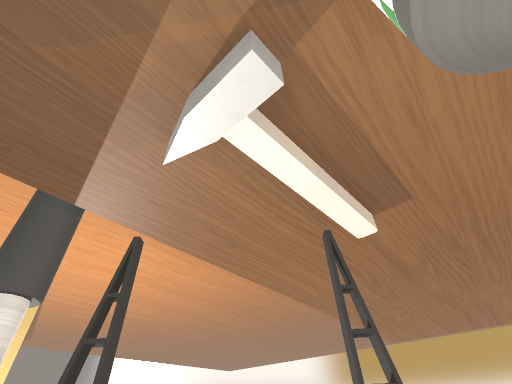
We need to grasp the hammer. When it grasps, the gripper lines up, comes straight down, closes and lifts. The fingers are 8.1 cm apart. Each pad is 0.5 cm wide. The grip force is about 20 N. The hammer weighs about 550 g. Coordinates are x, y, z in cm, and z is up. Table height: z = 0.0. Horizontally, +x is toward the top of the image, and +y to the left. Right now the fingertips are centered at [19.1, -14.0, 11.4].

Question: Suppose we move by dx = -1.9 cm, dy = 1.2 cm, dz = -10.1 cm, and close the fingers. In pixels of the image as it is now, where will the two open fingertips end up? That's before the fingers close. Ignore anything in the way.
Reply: [166, 132] and [276, 129]

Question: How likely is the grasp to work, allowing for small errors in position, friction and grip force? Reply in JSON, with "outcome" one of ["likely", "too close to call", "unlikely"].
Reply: {"outcome": "unlikely"}

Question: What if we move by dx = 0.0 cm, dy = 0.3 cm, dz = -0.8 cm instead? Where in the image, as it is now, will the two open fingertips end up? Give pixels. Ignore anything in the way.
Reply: [139, 225] and [313, 219]

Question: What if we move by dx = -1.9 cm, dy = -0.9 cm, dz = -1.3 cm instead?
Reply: [176, 235] and [329, 230]
